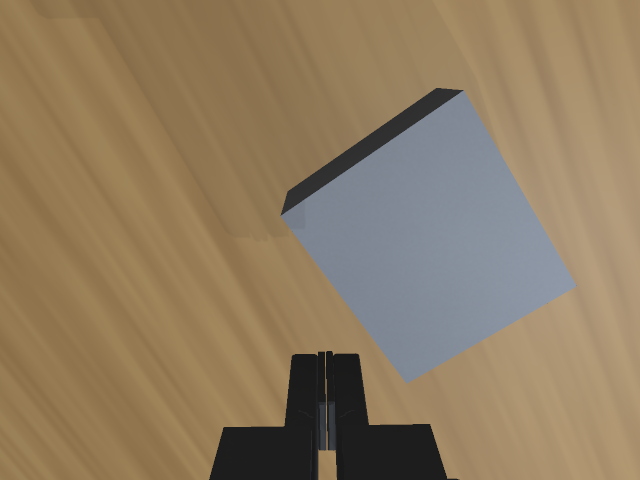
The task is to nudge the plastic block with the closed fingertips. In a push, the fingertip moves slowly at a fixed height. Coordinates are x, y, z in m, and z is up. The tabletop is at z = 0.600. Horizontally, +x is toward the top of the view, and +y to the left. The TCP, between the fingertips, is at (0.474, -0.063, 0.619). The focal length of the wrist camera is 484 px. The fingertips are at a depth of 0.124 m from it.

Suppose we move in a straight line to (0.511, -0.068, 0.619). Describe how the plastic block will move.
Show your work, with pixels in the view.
The push goes from (325, 372) to (349, 239).
In the view, it goes mostly up.
The center of mass is at (421, 235). Projected to the push's height, it's at (427, 244).
The push's line passes left of the center of mass.
Pushing up, left of the center of mass, turns it clockwise.
Answer: It slides, and turns clockwise by about 25° (seen from above).

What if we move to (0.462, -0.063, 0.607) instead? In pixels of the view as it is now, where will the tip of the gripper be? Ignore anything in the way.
(325, 384)

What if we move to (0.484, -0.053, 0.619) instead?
(285, 338)
